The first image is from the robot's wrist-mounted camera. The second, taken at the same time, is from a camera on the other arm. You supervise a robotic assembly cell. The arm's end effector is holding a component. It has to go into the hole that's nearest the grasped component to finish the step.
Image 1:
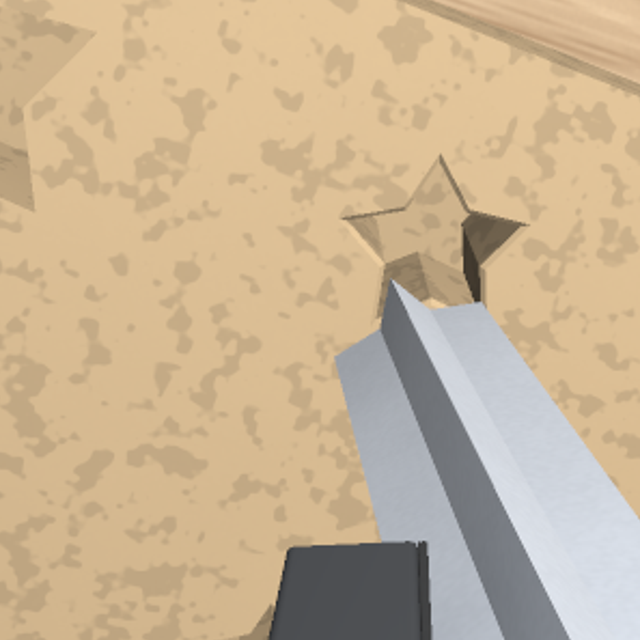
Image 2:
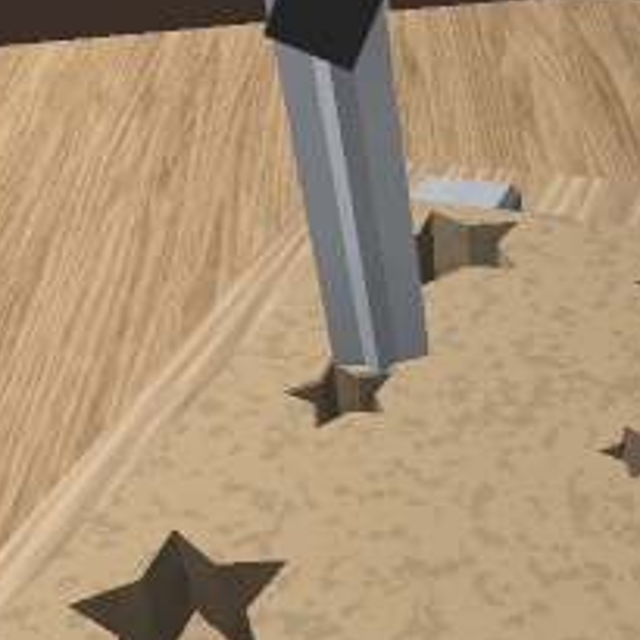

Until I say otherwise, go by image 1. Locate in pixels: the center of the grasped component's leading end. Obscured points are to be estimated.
[415, 350]
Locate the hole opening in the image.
[434, 251]
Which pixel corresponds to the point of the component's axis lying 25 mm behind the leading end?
[448, 420]
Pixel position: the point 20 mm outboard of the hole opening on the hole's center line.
[449, 301]
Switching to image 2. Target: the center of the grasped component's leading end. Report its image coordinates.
[382, 353]
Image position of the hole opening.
[343, 391]
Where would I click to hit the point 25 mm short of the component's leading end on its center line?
[364, 238]
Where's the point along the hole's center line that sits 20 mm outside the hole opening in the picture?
[334, 309]
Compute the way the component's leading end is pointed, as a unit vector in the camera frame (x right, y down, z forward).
[0.15, 0.81, 0.56]
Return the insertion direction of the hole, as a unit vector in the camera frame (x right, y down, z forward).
[0.09, 0.78, 0.62]
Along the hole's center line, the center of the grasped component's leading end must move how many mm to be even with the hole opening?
11 mm
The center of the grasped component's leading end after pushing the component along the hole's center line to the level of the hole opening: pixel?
[386, 399]
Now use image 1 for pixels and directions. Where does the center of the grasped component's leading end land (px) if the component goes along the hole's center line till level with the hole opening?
[409, 319]
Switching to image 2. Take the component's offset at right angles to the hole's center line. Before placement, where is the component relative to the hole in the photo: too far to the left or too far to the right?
It's too far to the right.
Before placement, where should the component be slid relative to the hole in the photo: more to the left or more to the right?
It should be slid more to the left.
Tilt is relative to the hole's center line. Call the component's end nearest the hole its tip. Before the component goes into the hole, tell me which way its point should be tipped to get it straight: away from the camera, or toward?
Away
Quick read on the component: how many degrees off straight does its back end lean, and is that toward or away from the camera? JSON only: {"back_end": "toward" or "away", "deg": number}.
{"back_end": "away", "deg": 4}
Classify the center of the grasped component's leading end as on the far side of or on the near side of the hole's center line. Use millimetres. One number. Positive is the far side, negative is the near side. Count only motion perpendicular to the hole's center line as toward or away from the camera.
-4
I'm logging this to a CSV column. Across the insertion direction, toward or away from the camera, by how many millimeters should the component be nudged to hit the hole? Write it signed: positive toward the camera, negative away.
-4
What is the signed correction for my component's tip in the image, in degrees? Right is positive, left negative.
-3°
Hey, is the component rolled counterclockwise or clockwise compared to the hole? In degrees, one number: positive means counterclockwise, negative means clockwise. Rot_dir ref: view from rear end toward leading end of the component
21
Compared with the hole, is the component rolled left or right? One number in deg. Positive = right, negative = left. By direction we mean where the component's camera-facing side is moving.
21
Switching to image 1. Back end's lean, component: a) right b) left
a
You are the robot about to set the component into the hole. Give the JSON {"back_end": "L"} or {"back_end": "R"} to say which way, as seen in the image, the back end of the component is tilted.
{"back_end": "R"}
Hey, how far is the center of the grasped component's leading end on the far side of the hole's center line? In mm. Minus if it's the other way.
8
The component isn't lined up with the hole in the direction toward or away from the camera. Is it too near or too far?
Too far
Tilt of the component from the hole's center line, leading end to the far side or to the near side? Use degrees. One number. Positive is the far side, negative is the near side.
3
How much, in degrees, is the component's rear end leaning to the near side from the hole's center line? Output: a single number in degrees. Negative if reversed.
3
